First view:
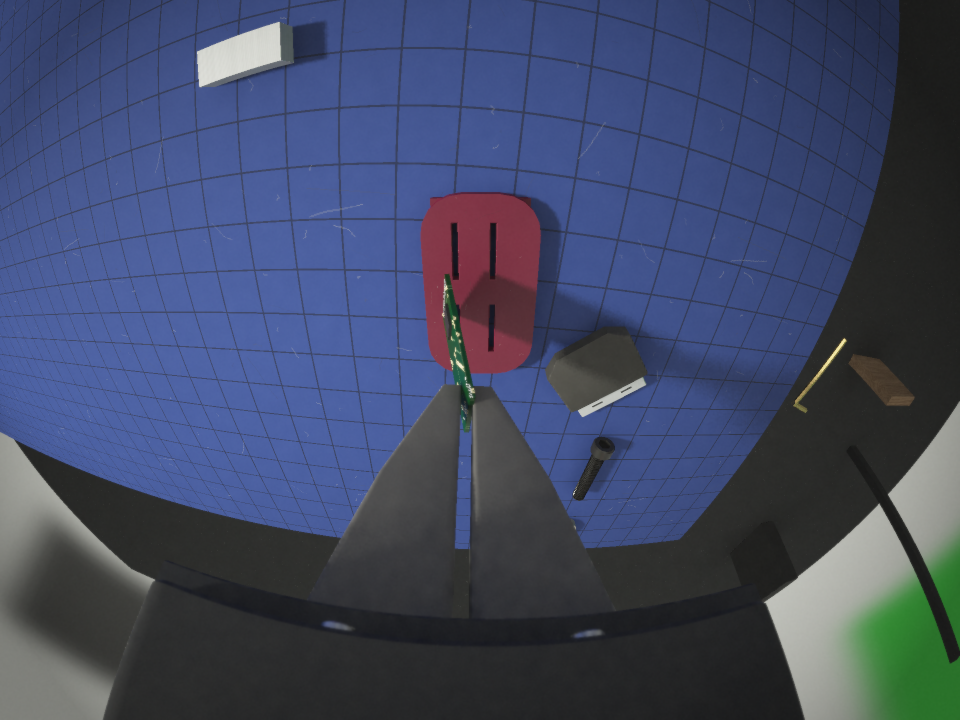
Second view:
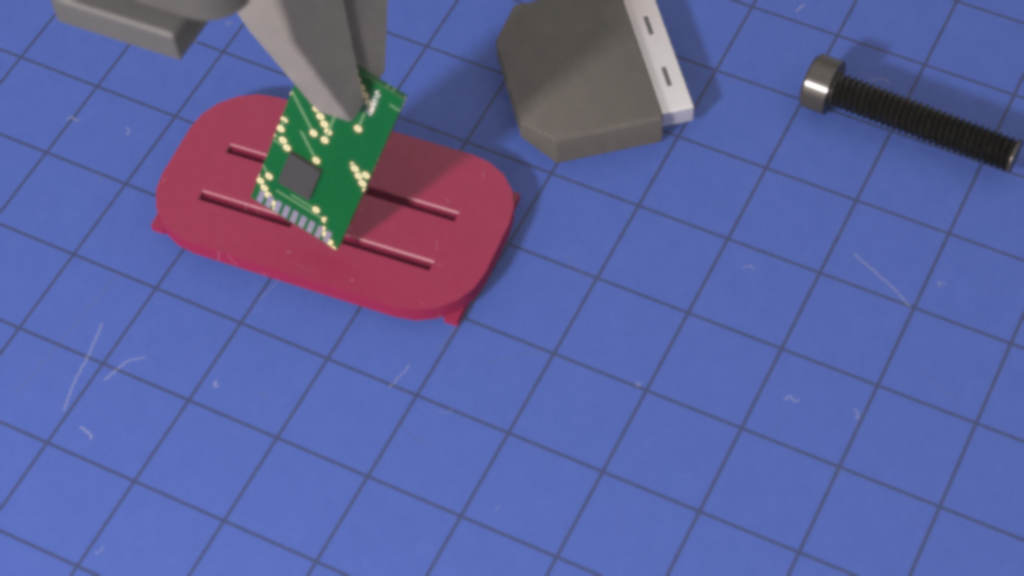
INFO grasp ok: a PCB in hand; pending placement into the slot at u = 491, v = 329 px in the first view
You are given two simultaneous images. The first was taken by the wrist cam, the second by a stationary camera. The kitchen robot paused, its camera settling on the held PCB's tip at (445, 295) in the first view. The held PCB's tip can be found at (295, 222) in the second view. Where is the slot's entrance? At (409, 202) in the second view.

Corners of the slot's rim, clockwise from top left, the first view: (489, 304), (495, 304), (493, 351), (488, 351)
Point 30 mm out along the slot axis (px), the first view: (494, 376)
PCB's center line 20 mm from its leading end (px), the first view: (453, 338)
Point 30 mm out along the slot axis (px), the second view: (397, 112)
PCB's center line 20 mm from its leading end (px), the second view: (320, 161)
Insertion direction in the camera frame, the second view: [0.04, 0.57, 0.82]
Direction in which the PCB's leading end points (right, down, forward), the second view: [-0.33, 0.58, 0.75]
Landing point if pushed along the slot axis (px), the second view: (299, 239)
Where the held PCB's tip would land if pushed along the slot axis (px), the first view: (446, 288)

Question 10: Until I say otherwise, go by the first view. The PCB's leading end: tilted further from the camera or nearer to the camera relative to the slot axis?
Nearer

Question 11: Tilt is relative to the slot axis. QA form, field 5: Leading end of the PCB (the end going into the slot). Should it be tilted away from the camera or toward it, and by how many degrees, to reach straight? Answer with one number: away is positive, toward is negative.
18°

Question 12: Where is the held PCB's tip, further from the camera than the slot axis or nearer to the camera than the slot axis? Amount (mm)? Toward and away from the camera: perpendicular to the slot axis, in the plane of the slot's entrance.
17.1 mm nearer

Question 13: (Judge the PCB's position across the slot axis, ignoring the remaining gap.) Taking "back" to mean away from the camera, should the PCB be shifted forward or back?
back

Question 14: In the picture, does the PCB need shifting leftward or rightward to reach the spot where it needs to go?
It needs shifting rightward.

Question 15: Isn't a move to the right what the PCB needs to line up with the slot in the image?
Yes

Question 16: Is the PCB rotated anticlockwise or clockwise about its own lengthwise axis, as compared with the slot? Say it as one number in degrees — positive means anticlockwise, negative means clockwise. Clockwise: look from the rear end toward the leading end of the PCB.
-4

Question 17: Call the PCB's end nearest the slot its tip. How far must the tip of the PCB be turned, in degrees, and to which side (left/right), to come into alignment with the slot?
11 degrees, right
